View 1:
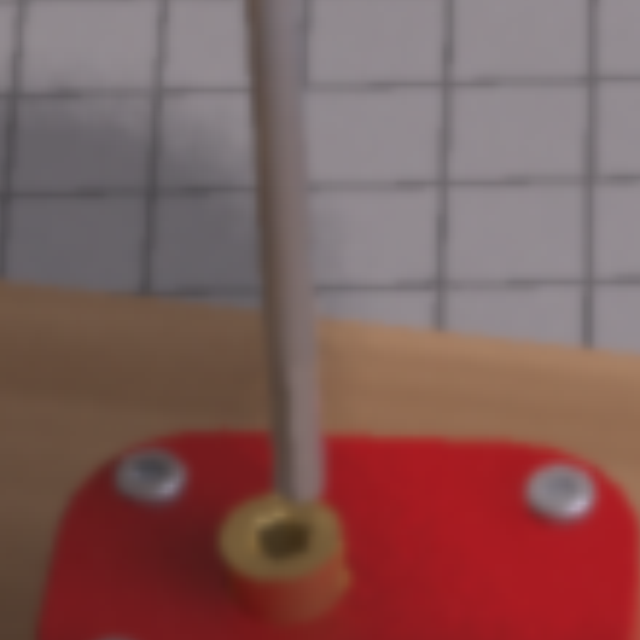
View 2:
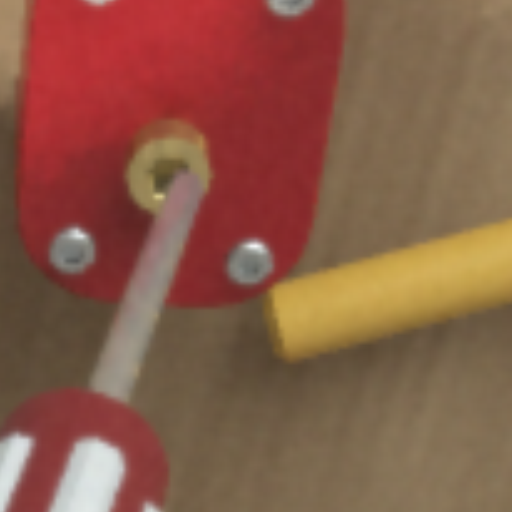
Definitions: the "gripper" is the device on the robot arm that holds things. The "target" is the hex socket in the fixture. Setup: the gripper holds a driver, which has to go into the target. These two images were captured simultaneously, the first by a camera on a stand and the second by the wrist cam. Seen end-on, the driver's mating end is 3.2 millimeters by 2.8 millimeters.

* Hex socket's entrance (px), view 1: (281, 536)
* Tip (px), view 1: (299, 490)
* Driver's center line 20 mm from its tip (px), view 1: (283, 209)
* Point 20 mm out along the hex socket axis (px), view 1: (257, 301)
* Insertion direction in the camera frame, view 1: [0.06, 0.68, 0.73]
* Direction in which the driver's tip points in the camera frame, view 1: [0.04, 0.82, 0.57]
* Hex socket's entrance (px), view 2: (168, 176)
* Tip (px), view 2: (186, 185)
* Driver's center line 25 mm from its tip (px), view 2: (136, 317)
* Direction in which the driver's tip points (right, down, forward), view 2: [0.23, -0.59, 0.77]
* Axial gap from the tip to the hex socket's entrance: 5.2 mm
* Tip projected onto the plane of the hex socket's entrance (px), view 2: (183, 160)
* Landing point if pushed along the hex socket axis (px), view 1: (305, 550)
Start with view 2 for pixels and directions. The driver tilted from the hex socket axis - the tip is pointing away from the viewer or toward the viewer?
Away
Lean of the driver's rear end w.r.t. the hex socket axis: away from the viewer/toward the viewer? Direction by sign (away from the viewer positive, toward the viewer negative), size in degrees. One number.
-2
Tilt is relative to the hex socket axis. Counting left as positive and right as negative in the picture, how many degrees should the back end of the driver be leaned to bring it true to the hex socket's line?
-12°
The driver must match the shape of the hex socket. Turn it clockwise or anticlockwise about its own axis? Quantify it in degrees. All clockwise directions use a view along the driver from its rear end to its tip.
Unclear from this view: somewhere between 10 degrees clockwise and 22 degrees anticlockwise. I'd look again from closer, or from another side.
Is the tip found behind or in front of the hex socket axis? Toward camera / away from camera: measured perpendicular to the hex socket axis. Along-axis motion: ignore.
In front
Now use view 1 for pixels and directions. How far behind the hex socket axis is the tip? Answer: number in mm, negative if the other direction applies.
-1.4
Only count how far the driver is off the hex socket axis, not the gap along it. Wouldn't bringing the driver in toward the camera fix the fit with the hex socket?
No
